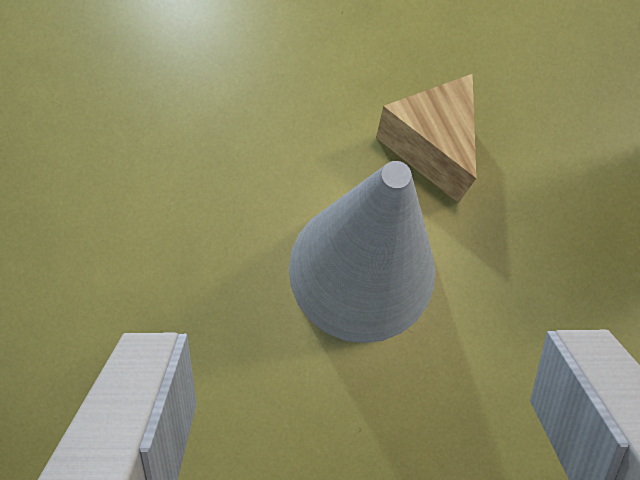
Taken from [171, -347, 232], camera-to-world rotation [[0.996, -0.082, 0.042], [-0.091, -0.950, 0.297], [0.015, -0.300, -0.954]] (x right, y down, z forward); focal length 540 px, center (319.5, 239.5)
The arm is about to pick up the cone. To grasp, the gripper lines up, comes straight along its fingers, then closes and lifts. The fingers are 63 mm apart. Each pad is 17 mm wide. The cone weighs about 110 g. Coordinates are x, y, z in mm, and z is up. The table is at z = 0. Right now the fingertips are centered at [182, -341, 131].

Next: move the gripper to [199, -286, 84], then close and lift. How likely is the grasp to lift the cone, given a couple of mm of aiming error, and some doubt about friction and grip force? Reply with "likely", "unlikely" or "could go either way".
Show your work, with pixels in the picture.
Open fingertips: [281, 186] and [492, 185]
Their height above the table: 84 mm
Way in: clear.
The fingers overlap it by 17 mm from their tips.
Width at the pads: 19 mm
Once gripped, the pads press on it about 15° from head-on.
Weight: about 110 g
Center of mass: [368, 250]
The pads can hold that.
Answer: likely

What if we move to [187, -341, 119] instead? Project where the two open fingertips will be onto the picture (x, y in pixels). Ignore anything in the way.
[230, 371] and [538, 368]

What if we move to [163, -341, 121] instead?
[108, 381] and [425, 379]

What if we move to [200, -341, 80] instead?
[297, 376] and [527, 374]

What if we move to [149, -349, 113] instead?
[49, 429] and [354, 426]
